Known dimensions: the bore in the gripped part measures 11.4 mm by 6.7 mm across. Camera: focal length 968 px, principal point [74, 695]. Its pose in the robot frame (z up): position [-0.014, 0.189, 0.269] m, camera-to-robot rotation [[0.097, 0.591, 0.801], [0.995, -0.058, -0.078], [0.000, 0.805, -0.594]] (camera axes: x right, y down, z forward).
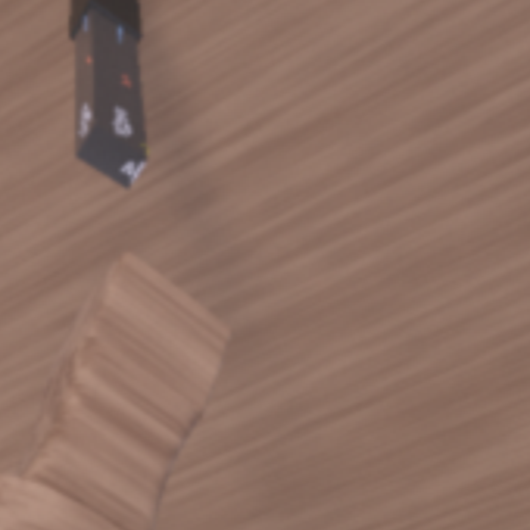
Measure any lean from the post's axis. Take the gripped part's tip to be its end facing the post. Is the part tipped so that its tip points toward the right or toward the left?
Its tip points toward the right.

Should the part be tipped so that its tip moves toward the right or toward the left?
Its tip should move toward the left.
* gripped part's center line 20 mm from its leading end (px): [117, 412]
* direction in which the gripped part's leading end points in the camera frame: [0.31, -0.86, 0.40]
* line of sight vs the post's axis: 24.6 degrees

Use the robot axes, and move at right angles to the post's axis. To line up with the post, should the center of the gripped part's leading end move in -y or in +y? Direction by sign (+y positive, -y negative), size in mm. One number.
-5.4
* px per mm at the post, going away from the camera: 6.0

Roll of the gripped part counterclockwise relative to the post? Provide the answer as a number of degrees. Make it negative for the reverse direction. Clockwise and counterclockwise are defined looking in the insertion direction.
0.0

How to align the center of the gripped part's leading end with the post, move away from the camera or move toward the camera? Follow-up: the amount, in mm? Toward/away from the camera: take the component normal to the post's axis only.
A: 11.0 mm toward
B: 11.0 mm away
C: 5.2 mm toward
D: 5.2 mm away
A

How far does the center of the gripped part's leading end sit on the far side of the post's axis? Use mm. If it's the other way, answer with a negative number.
11.0
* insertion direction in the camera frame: [0.00, -0.80, 0.59]
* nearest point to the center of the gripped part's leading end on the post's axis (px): [116, 259]
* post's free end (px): [111, 157]
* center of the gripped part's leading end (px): [153, 320]
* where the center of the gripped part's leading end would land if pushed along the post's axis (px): [145, 216]

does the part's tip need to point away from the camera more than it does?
yes

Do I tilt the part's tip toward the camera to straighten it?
No.

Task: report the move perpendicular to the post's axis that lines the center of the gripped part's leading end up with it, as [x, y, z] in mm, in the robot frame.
[-10.9, -5.4, 0.0]
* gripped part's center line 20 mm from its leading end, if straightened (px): [160, 397]

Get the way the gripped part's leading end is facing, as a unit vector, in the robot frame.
[-0.15, 0.33, -0.93]

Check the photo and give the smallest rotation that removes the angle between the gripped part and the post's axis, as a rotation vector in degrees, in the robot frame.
[-19, -9, 0]
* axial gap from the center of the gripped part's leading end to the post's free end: 32.6 mm
